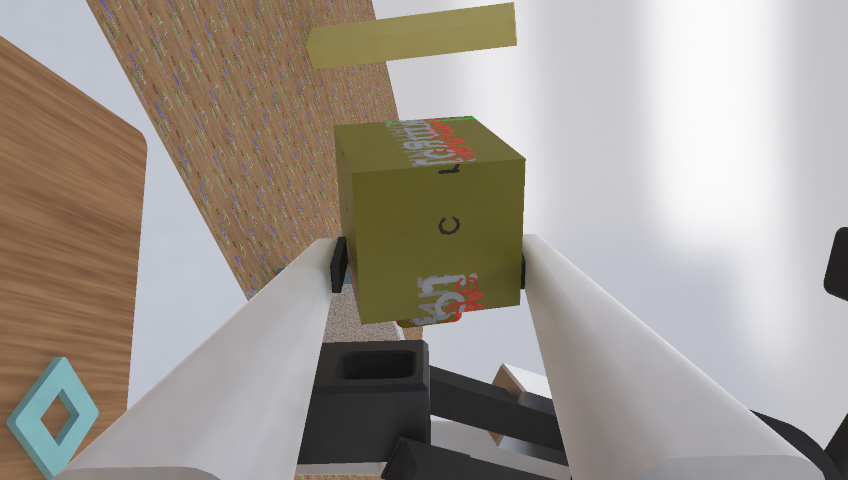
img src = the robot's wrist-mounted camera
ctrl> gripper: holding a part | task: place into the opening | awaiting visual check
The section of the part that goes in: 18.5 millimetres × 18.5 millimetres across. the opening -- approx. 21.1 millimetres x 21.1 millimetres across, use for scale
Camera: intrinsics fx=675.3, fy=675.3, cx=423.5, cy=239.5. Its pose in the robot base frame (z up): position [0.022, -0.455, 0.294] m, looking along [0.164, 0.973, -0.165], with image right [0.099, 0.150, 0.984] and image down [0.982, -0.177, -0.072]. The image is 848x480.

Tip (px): [424, 309]
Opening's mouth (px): [376, 363]
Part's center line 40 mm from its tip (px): [421, 175]
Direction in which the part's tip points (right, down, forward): [0.02, 0.92, 0.39]
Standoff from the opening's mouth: 14.6 mm
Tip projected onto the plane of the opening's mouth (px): [425, 358]
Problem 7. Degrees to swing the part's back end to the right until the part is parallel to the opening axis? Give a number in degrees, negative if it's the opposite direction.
0
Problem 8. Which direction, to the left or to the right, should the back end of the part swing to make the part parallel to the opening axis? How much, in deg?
0°
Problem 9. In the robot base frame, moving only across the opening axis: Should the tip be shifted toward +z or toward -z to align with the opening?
-z
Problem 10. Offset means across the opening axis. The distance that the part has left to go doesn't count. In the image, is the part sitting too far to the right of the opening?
Yes
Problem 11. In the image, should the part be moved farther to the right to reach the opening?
No
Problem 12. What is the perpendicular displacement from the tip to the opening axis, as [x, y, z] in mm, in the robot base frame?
[-0.9, -5.3, -13.3]
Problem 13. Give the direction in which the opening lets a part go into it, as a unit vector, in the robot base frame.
[1.00, 0.00, -0.07]
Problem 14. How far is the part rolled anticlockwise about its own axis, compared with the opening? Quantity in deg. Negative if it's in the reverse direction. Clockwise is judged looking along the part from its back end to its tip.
12
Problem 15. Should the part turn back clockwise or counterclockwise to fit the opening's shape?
clockwise
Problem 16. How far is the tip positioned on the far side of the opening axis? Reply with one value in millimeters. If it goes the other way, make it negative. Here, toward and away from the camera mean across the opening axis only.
2.6
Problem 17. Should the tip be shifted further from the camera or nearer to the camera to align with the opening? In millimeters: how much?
Nearer, 2.6 mm
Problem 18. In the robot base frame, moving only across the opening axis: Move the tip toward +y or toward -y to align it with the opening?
-y
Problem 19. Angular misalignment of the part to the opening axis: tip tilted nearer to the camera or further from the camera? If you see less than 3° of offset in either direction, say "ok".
Further
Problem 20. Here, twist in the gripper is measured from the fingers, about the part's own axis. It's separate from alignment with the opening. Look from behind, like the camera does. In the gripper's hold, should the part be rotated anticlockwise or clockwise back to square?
It should be rotated clockwise by 12 degrees.
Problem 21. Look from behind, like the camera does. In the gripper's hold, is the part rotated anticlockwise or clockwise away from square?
It's rotated anticlockwise by 12 degrees.
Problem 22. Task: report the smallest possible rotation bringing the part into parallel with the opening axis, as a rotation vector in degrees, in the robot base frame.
[-1, -3, -13]
